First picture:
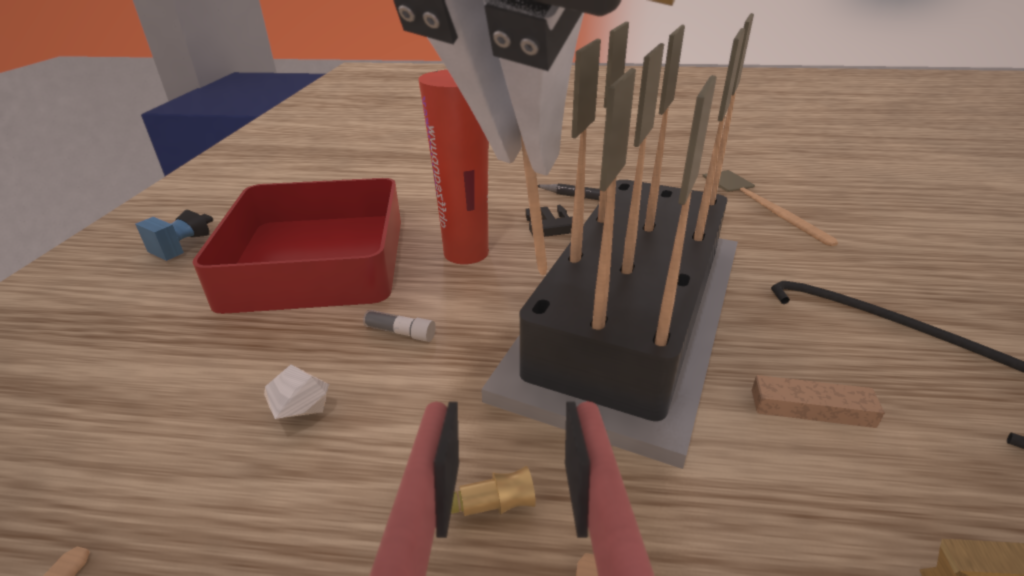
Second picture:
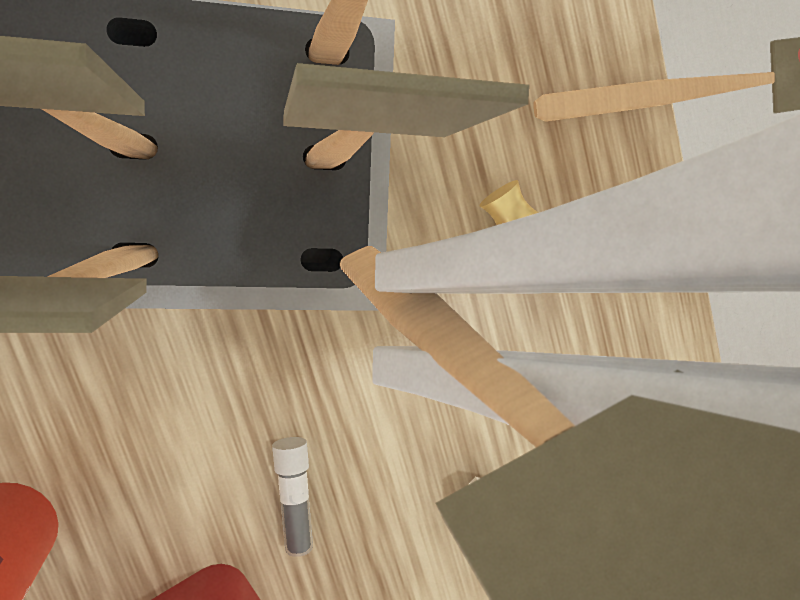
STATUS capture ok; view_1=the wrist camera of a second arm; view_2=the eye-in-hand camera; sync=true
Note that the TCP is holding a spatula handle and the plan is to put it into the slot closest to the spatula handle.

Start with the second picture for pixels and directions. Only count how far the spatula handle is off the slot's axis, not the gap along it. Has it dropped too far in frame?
No
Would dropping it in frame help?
Yes
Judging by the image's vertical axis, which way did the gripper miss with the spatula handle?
Up
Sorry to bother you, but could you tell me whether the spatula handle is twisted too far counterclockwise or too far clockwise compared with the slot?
Counterclockwise
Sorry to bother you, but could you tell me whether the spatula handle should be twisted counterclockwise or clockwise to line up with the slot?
Clockwise
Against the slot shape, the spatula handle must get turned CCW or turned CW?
CW
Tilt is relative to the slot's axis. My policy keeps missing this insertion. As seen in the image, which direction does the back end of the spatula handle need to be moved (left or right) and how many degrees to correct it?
Left, 3 degrees
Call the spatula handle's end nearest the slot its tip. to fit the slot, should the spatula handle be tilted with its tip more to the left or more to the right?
right
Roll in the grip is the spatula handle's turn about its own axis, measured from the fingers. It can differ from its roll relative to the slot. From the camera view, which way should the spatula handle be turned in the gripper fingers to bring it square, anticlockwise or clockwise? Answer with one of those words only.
clockwise
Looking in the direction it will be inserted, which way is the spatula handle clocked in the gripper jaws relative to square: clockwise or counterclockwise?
Counterclockwise
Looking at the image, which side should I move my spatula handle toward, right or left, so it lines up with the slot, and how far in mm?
Left, 6.5 mm
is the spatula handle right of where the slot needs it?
yes
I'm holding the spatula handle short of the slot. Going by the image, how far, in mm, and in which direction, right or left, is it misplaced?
6.5 mm, right
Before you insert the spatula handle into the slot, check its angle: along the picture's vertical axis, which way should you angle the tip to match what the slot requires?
Down
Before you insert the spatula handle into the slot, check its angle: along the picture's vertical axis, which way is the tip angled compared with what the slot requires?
Up
